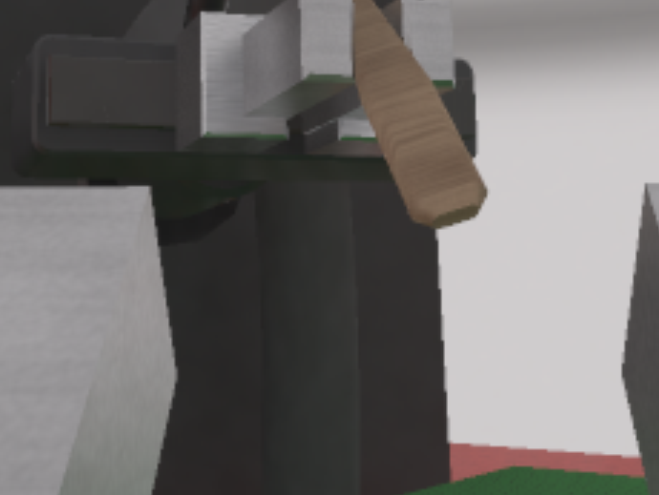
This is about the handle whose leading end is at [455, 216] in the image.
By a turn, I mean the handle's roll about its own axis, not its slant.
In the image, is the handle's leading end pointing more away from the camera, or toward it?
toward
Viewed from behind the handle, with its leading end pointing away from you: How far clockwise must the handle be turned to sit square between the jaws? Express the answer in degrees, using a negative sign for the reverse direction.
-24
